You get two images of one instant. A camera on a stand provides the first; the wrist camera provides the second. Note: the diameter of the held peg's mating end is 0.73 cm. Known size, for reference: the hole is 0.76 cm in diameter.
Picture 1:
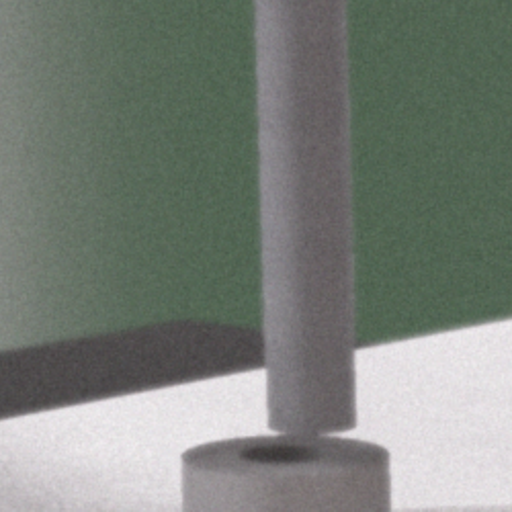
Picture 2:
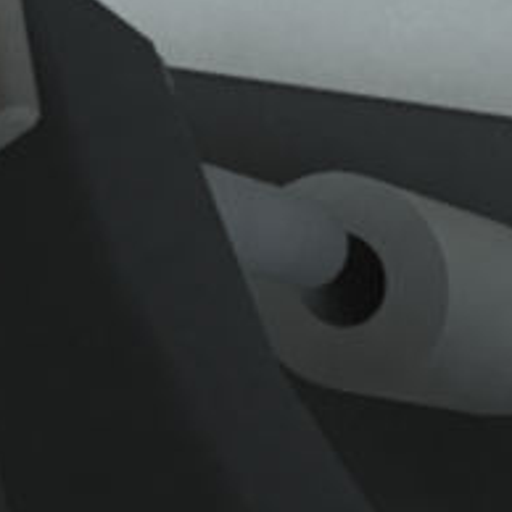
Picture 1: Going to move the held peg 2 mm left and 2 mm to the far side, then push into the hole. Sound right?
Yes. It's already straight, so go ahead.
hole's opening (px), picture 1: x=284, y=454
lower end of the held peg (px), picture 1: x=312, y=426
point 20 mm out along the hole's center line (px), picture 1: x=278, y=210
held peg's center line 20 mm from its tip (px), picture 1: x=305, y=180
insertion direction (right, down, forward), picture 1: [0.03, 1.00, 0.05]
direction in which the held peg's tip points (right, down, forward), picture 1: [0.03, 1.00, 0.05]
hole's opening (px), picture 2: x=339, y=278
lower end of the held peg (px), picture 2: x=303, y=241
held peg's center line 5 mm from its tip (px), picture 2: x=271, y=232
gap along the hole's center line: 3 mm
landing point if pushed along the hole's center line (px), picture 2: x=319, y=246
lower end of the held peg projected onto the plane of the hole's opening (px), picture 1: x=313, y=458
